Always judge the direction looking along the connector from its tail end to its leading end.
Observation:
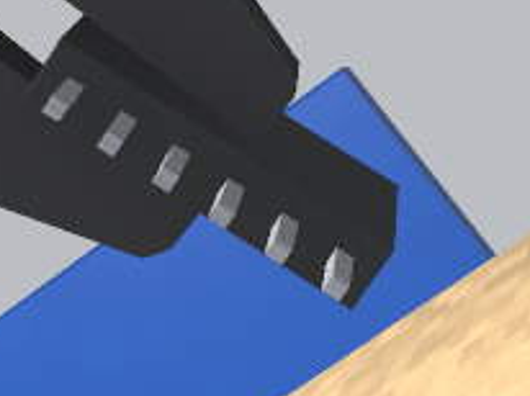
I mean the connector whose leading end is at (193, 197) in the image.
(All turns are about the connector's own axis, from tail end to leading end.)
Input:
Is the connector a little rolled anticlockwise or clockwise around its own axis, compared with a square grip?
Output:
Clockwise
